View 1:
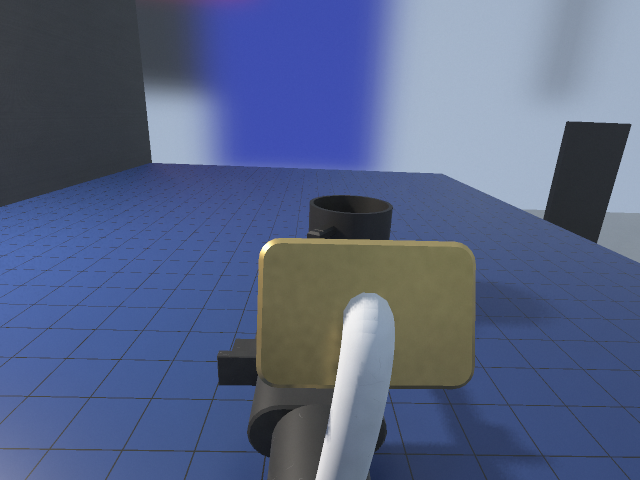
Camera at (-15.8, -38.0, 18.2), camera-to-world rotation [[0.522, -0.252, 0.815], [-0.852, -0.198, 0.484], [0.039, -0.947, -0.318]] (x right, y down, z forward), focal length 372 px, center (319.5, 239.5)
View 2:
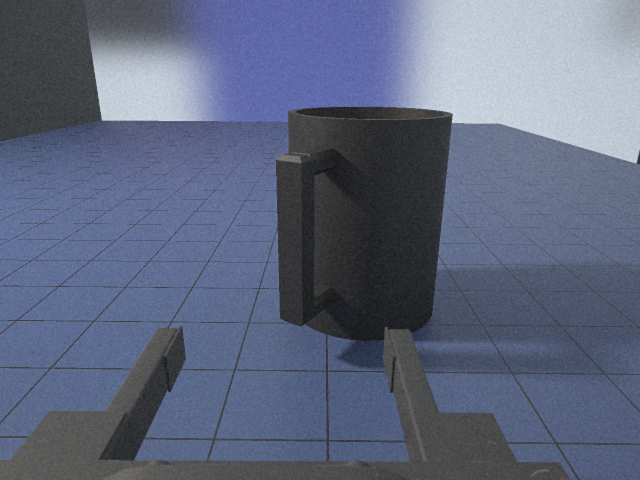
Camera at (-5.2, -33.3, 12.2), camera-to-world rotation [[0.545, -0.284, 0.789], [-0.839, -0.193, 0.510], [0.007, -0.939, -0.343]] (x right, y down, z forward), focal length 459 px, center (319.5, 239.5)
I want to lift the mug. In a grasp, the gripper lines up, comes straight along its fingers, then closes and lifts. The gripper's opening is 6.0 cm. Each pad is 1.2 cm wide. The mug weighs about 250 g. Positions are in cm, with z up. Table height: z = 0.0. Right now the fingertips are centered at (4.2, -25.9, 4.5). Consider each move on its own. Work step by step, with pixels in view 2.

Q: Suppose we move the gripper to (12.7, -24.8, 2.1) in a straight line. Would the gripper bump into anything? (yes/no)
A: Path of the gripper's tip: (284, 343) to (375, 296)
Height above the table: 4.5 cm to 2.1 cm
After 6.5 cm, a finger hits the mug at (287, 316).
Answer: yes

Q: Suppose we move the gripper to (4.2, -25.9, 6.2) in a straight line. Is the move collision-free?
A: Path of the gripper's tip: (284, 343) to (283, 292)
Height above the table: 4.5 cm to 6.2 cm
Nothing is in the way.
Answer: Yes
